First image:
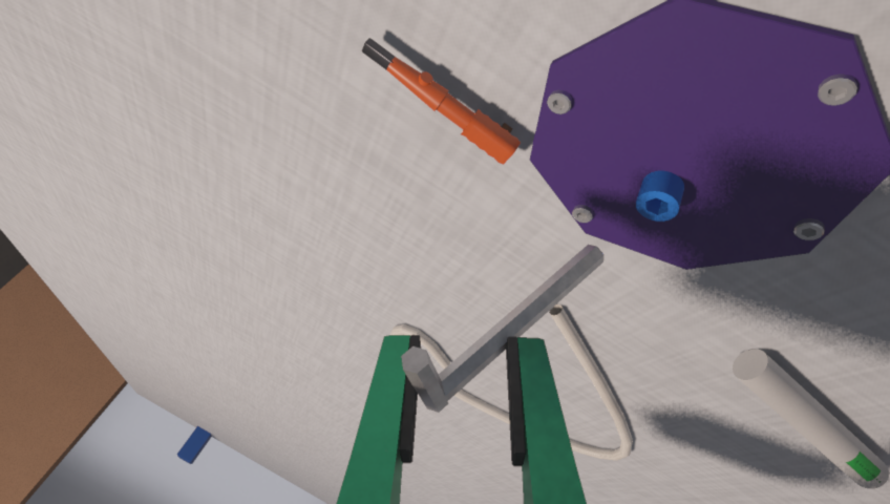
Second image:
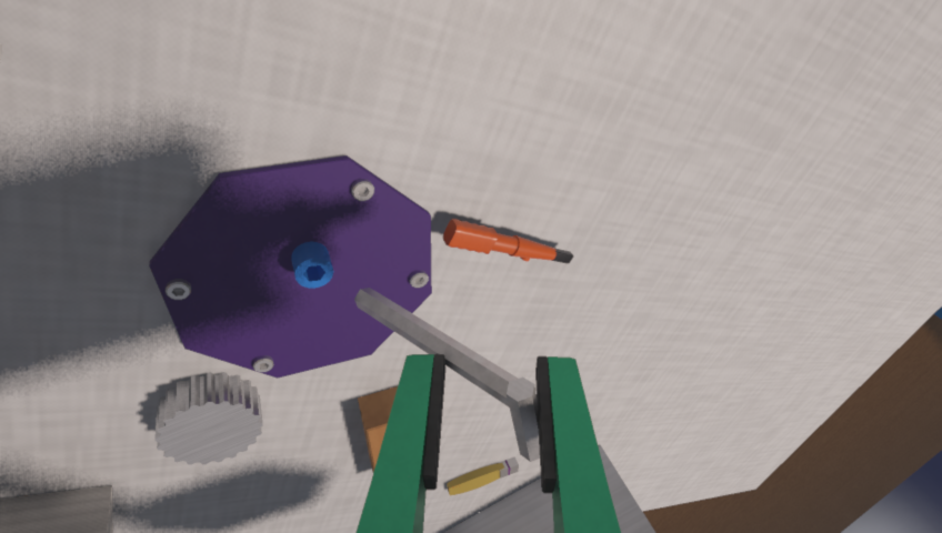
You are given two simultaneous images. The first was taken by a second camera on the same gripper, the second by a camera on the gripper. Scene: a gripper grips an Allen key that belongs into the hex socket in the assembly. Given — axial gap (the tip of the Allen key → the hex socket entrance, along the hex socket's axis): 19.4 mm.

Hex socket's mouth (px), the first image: [656, 206]
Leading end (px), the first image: [596, 252]
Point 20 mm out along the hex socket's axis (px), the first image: [641, 259]
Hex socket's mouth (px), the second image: [314, 273]
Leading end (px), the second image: [362, 296]
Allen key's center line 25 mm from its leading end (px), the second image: [422, 334]
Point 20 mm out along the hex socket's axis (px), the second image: [325, 317]
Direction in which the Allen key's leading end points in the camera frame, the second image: [-0.71, -0.34, 0.61]
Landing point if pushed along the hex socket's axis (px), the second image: [349, 255]
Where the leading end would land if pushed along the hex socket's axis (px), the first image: [614, 203]

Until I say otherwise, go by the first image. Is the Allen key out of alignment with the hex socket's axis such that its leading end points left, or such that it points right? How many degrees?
25.3° right

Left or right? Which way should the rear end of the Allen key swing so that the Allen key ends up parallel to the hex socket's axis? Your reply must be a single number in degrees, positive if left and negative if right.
-25.3

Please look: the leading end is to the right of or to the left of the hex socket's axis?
Left

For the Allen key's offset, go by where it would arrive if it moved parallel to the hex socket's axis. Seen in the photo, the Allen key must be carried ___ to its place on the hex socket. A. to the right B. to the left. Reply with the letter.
A

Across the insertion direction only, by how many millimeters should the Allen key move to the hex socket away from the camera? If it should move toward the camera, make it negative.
-3.0 mm

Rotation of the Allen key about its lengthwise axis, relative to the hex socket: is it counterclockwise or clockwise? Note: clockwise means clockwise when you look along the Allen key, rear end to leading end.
Clockwise

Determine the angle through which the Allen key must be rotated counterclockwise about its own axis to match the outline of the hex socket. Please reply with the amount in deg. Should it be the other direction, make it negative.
+11.7

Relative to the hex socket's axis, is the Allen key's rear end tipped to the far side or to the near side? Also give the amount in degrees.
6.7° to the far side

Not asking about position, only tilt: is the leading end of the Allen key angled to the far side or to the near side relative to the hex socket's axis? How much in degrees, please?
6.7° to the near side

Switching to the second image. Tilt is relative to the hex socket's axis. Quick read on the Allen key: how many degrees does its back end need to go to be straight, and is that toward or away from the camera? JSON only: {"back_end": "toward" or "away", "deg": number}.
{"back_end": "away", "deg": 6.8}

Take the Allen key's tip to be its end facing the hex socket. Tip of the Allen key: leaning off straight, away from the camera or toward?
Away

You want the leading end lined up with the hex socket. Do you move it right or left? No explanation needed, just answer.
Left

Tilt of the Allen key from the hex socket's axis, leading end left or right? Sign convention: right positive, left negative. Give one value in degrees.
-25.3

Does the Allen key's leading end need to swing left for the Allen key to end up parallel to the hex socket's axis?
No
